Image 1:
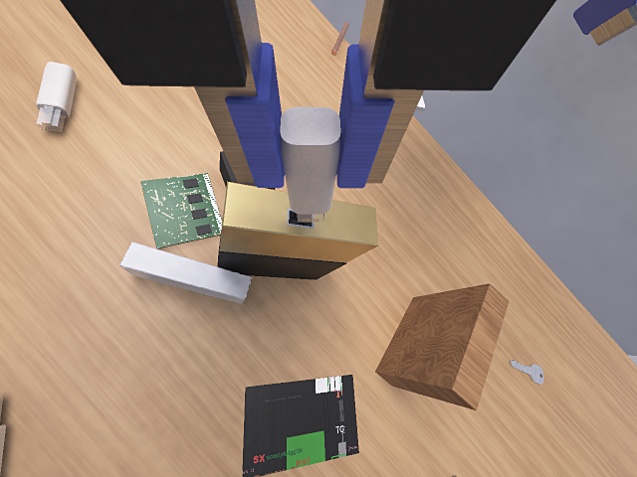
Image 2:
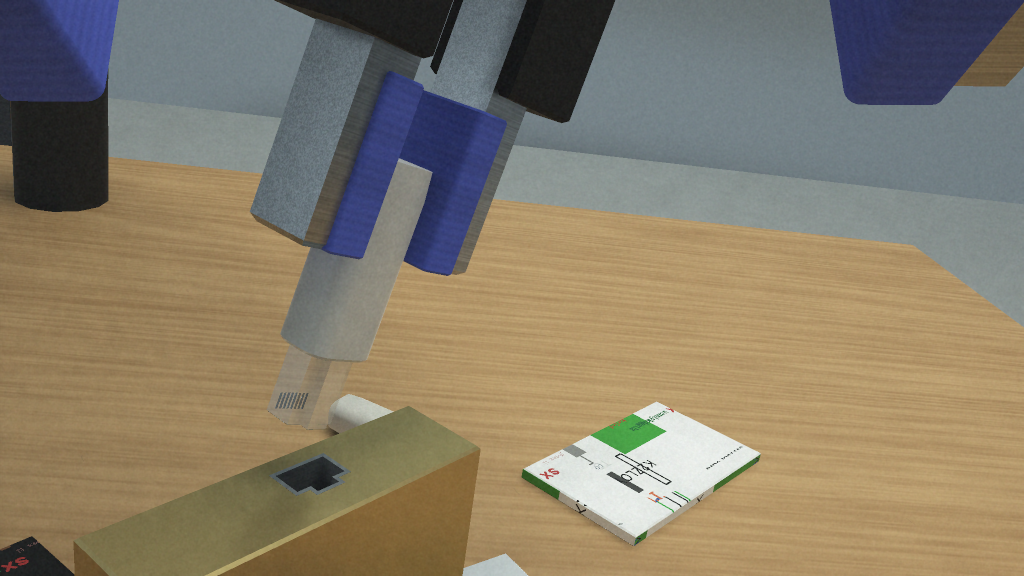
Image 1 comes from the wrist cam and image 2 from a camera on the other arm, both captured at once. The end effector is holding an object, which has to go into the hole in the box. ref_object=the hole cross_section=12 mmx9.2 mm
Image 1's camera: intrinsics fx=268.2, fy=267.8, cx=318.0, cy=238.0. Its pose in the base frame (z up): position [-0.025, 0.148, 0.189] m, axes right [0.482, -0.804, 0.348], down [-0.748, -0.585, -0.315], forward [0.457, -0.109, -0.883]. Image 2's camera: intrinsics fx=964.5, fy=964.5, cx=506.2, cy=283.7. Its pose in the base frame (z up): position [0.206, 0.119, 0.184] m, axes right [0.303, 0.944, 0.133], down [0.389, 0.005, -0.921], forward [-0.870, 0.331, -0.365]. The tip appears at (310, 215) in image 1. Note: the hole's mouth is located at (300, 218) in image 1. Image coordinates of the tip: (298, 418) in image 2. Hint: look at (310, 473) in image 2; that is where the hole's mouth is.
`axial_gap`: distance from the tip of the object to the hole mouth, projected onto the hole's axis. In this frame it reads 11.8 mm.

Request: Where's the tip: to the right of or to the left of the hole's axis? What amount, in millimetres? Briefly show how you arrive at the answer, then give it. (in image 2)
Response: Tip at (298, 418), hole at (310, 473)
Gap along the axis ≈ 11.8 mm
Pushed straight in, it lands at (295, 468)
Its miss has a component of 15.4 px to the left
Scale that way ≈ 5.02 px/mm
Offset = 15.4 / 5.02 = 3.1 mm
=> 3.1 mm left
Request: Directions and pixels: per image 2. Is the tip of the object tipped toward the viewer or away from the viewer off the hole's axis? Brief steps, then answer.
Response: If it were straight, the object would be seen about 60° from end-on
It's seen about 72° from end-on
Its upper end leans 72 - 60 = 12° away from the viewer, so its tip points toward the viewer
=> Toward
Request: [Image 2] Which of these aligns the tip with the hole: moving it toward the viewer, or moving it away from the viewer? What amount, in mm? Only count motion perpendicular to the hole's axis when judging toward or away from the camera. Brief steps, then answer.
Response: Image 2: tip at (298, 418), hole at (310, 473)
Image 1: tip at (310, 215), hole at (300, 218)
Let g be the gap along the axis, d the offset away from image 2's camera, and s the offset to the right in image 2
s ≈ -3.1 mm
In image 2 it looks 10.8 mm out along the axis: 0.83 g + 0.55 d + 0.01 s = 10.8
In image 1 it looks 3.8 mm out along the axis: 0.48 g - 0.87 d + 0.11 s = 3.8
Solving: g = 11.9 mm, d = 1.8 mm
=> 1.8 mm toward
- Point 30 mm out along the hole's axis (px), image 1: (322, 190)
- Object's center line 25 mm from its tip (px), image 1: (310, 186)
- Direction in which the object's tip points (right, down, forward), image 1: [-0.03, 0.36, 0.93]
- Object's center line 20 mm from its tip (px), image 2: (331, 325)
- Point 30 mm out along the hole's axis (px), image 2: (319, 340)
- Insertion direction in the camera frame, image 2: [-0.13, 0.92, 0.37]
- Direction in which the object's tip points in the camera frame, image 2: [-0.35, 0.93, 0.12]
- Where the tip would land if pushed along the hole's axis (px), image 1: (302, 225)
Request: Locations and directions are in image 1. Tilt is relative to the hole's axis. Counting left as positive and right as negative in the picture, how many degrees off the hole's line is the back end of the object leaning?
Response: 19°
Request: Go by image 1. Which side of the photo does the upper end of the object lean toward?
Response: The left.
